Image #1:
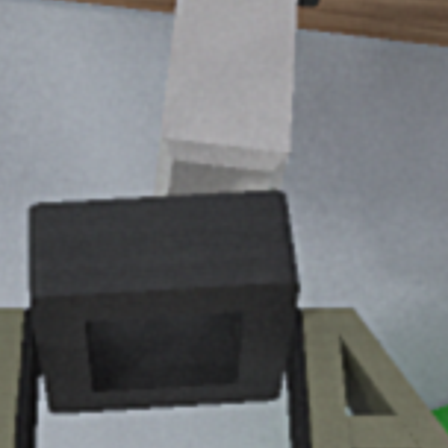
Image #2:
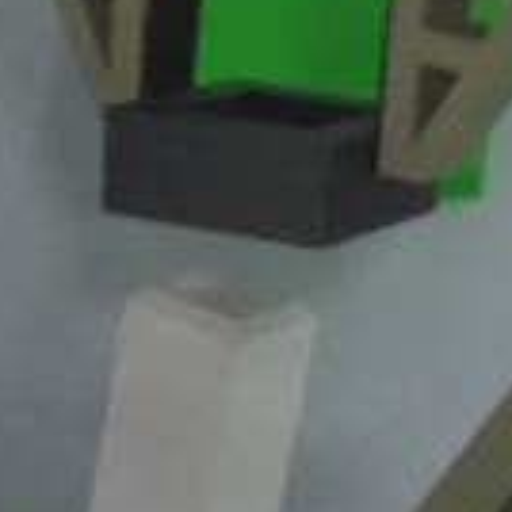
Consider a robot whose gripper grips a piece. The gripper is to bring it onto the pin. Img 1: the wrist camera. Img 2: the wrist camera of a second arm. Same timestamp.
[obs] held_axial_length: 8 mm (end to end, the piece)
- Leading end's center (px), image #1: (157, 263)
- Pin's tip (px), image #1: (216, 196)
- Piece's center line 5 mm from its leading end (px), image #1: (162, 317)
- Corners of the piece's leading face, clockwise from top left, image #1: (26, 200), (287, 186), (268, 315), (47, 328)
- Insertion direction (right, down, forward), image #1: [0.09, -0.83, 0.55]
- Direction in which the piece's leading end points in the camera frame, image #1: [-0.07, -0.85, 0.51]
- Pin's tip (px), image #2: (225, 294)
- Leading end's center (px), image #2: (274, 211)
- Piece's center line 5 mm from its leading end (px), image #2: (277, 149)
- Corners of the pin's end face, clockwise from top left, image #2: (151, 287), (213, 268), (298, 301), (237, 322)
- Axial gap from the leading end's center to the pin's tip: 9.1 mm
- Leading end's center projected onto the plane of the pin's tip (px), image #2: (254, 317)
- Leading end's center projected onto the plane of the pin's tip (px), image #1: (168, 174)

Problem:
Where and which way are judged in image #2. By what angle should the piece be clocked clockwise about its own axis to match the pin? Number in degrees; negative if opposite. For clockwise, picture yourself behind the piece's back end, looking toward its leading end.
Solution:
+4

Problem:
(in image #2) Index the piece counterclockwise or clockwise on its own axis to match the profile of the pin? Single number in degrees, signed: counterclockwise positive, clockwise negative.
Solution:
-4

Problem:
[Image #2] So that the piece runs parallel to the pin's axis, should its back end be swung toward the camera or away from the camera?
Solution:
Toward

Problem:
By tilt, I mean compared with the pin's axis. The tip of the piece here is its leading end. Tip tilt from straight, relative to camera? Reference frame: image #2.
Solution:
6° toward the camera.

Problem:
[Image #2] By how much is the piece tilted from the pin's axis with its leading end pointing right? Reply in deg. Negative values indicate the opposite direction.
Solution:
+7

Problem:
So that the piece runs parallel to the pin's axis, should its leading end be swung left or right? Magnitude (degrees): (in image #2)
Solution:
Left, 7 deg

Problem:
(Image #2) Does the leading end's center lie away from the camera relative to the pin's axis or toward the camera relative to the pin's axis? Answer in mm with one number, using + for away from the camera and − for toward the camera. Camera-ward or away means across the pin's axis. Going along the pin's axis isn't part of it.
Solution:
-4.1

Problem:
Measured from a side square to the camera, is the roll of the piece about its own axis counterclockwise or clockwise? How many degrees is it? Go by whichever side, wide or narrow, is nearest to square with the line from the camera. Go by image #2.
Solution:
Clockwise, 29 deg
